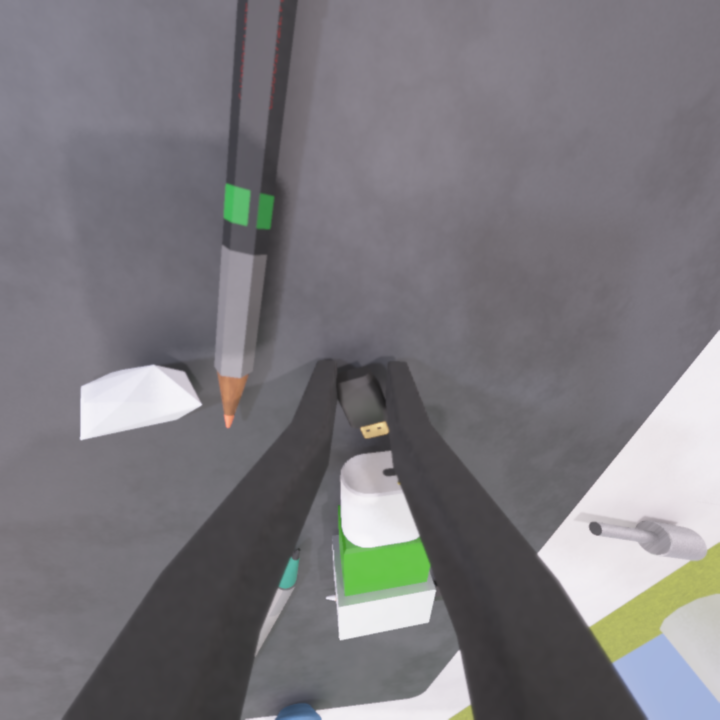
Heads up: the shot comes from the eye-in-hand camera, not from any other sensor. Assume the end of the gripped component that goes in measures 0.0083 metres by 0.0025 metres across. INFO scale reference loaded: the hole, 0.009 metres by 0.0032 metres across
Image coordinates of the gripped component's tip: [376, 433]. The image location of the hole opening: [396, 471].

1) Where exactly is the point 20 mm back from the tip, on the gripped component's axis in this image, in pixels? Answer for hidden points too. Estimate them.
[356, 386]
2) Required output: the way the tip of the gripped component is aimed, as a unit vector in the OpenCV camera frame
[0.31, 0.80, 0.51]
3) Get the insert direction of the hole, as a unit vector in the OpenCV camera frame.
[-0.01, 0.88, 0.47]
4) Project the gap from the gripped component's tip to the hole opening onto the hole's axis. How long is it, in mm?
8.6 mm
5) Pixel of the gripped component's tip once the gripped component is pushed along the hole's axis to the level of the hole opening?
[375, 453]
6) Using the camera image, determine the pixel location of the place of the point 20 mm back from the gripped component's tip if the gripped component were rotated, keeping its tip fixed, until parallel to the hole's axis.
[378, 380]
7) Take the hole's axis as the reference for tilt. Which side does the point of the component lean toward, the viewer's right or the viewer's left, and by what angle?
The viewer's right, 18°
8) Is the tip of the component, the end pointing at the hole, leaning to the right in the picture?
Yes
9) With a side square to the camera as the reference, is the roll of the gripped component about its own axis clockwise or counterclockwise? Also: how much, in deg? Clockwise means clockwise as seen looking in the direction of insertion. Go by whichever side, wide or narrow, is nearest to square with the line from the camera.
clockwise, 14°
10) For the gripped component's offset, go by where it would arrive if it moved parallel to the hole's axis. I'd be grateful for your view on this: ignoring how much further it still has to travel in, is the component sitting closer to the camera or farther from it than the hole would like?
farther
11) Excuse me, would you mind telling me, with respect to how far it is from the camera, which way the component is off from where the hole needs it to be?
Too far from the camera
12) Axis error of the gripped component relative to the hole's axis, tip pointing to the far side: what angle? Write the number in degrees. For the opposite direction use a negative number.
+7
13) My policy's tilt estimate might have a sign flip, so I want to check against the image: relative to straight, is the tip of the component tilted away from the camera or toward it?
The tip is tilted away from the camera.
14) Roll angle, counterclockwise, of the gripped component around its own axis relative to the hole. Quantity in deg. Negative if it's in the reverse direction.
-10
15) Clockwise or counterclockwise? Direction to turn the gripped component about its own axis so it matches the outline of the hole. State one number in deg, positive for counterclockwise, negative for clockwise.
+10
